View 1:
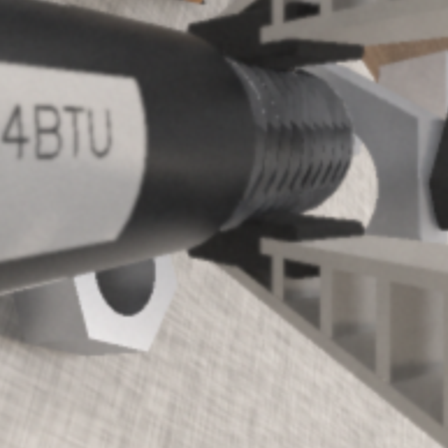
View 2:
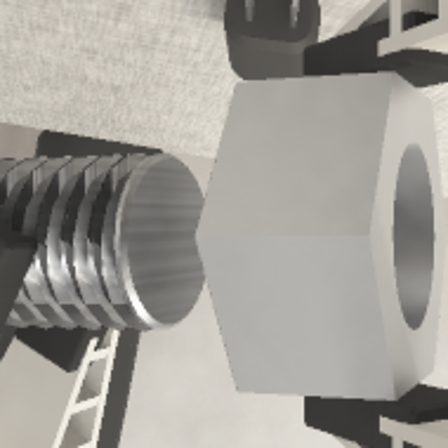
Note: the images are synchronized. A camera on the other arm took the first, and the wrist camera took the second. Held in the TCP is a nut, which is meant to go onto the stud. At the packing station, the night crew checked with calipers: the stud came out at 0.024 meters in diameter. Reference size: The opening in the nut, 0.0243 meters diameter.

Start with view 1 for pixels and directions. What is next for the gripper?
Shift the nut 7.6 mm toward the top of the picture and 1.1 mm toward the viewer. Then slide it straight on.
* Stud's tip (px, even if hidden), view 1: [286, 140]
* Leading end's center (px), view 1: [308, 185]
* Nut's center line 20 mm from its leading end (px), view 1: [345, 180]
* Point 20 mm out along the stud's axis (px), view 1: [329, 140]
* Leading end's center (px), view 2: [269, 236]
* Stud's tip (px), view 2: [172, 241]
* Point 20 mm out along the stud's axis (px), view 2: [316, 241]
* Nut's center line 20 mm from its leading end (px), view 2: [412, 235]
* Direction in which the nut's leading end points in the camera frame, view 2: [-0.96, 0.01, 0.29]
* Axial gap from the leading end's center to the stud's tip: 10.6 mm
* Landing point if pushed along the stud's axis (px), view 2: [199, 236]
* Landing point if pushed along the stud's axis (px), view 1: [283, 189]

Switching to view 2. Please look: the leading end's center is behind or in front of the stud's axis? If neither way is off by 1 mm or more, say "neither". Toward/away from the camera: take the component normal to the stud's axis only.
Behind

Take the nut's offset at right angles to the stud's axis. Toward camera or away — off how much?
7.7 mm away from the camera.
